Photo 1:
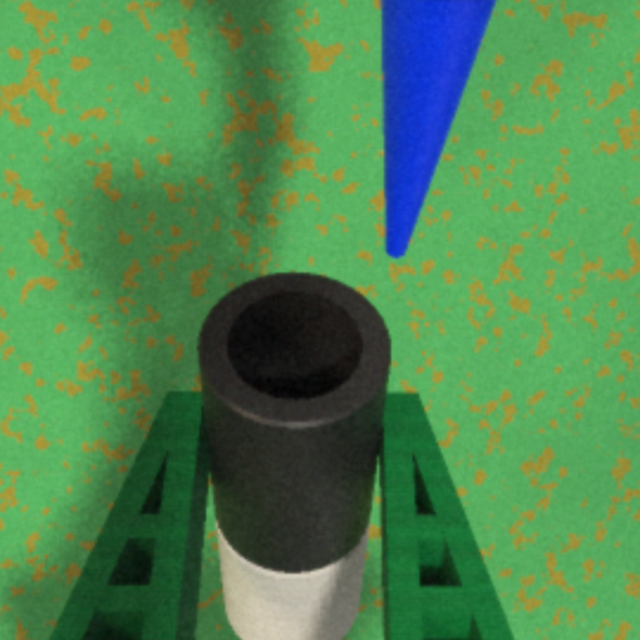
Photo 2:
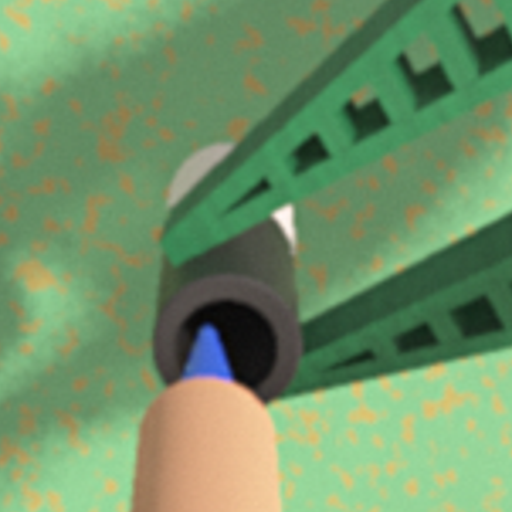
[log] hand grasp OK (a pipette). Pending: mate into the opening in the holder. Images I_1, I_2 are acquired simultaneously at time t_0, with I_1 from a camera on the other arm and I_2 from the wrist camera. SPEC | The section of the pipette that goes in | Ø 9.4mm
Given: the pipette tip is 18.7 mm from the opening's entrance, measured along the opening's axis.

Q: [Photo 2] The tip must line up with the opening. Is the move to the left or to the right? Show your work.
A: Tip at x=207, y=334, opening at x=226, y=349
Gap along the axis ≈ 18.7 mm
Pushed straight in, it lands at x=209, y=282
Its miss has a component of 18.8 px to the left
Scale that way ≈ 7.35 px/mm
Offset = 18.8 / 7.35 = 2.6 mm
Final answer: Right
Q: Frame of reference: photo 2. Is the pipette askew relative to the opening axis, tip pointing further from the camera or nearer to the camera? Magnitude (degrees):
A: 2° further
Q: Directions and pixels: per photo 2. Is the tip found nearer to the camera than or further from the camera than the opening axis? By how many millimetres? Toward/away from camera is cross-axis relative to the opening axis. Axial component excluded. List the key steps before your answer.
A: Photo 2: tip at x=207, y=334, opening at x=226, y=349
Photo 1: tip at x=395, y=249, opening at x=294, y=344
Let g be the gap along the axis, d the offset away from photo 2's camera, and s the offset to the right in photo 2
s ≈ -2.6 mm
In photo 2 it looks -1.7 mm out along the axis: 0.37 g + 0.93 d + 0.01 s = -1.7
In photo 1 it looks 8.7 mm out along the axis: 0.6 g + 0.45 d - 0.65 s = 8.7
Solving: g = 18.6 mm, d = -9.2 mm
Final answer: 9.2 mm nearer
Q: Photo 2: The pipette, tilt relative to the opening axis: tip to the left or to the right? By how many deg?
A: 1° left
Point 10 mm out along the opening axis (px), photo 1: x=295, y=282
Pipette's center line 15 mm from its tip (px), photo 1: x=415, y=128
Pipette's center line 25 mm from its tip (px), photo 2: x=206, y=410
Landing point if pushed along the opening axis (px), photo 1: x=381, y=369
